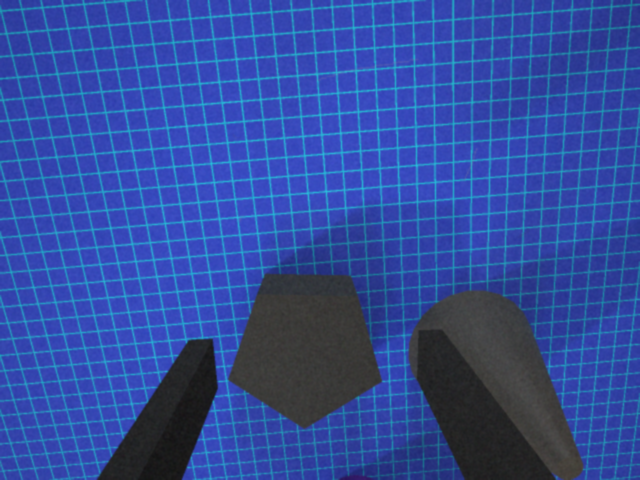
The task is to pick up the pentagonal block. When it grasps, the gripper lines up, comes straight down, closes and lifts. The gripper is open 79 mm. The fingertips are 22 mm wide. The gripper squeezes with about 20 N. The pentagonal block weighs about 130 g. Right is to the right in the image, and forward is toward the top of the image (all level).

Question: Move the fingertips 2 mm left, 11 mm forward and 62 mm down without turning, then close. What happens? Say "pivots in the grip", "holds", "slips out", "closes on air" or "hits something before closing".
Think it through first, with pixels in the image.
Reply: Open fingertips: (239, 283) and (382, 277)
Their height above the table: 13 mm
Way in: clear.
The fingers overlap it by 20 mm from their tips.
Width at the pads: 56 mm
Once gripped, the pads press on it about 20° from head-on.
Weight: about 130 g
Center of mass: (306, 342), 32 mm horizontally from the middle of where it's gripped
The pads can hold that.
Answer: holds
